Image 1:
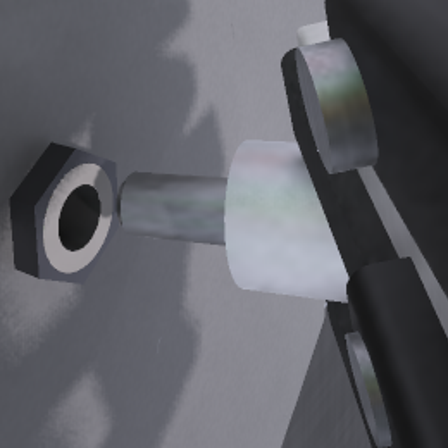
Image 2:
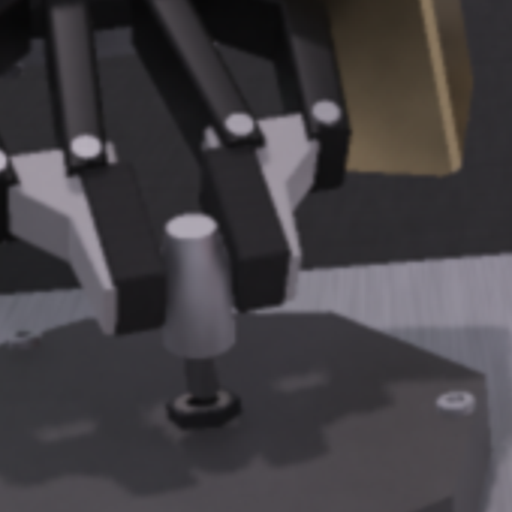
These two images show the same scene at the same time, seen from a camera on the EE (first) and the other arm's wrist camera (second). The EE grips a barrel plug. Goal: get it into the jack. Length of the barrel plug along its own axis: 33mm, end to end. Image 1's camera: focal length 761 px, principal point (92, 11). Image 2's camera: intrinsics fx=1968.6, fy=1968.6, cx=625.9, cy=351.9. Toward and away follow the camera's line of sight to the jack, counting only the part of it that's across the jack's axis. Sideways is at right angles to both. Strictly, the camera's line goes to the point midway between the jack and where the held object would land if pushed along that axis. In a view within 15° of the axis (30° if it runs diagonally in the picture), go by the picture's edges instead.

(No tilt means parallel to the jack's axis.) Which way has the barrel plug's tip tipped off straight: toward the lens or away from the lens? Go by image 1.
Toward the lens, by 7.7°.
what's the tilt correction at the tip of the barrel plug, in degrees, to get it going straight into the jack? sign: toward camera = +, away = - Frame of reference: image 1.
-7.7°
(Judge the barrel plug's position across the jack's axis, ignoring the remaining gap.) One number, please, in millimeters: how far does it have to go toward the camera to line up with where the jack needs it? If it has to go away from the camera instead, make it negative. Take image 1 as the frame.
+2 mm
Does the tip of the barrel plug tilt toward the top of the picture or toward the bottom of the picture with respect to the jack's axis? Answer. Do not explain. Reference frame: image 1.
Down
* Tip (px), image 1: (125, 202)
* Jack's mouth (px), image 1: (79, 217)
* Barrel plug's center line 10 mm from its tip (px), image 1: (235, 212)
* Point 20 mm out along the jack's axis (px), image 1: (294, 285)
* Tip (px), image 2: (203, 392)
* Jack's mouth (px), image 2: (202, 400)
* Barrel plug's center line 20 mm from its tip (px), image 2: (196, 293)
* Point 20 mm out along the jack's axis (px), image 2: (188, 292)
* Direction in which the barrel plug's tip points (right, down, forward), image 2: [-0.06, 0.83, 0.55]
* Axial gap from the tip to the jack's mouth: 3 mm
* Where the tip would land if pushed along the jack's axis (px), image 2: (205, 407)
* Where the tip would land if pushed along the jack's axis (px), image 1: (101, 195)
